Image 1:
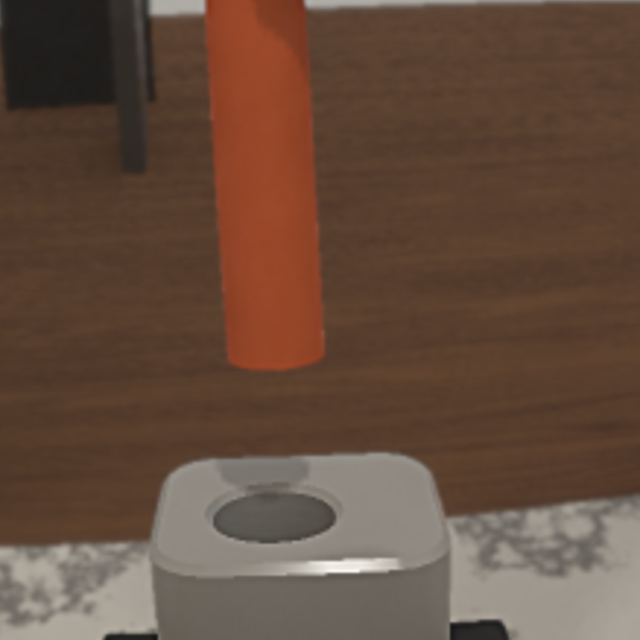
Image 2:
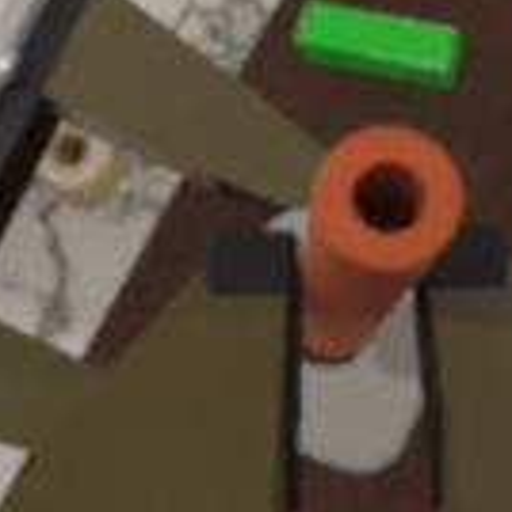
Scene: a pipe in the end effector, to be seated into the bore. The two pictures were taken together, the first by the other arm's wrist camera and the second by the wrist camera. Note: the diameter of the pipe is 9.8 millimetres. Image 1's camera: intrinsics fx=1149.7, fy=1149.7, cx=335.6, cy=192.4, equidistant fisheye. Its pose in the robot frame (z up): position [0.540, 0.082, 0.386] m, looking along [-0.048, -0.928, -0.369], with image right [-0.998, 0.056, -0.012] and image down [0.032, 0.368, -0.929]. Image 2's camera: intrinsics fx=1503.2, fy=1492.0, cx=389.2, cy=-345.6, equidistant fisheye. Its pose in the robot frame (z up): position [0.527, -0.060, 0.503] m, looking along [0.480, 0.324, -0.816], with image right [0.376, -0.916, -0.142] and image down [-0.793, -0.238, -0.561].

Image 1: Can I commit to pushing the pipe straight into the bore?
Yes. It's lined up and straight, so guide it straight in.
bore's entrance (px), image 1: (274, 511)
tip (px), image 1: (276, 355)
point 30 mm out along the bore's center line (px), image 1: (262, 232)
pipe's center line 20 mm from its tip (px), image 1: (263, 158)
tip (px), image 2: (333, 315)
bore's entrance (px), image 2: (328, 317)
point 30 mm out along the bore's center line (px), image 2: (329, 295)
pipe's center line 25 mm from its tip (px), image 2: (344, 292)
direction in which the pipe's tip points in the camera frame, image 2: [-0.08, 0.51, 0.85]
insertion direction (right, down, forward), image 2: [-0.04, 0.50, 0.86]
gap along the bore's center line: 17.0 mm
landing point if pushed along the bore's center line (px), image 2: (332, 326)
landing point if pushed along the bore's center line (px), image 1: (282, 507)
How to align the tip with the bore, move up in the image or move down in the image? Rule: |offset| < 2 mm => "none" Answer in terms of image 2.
none
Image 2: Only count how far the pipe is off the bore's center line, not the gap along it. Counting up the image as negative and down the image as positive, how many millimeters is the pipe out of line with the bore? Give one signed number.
+1.2 mm
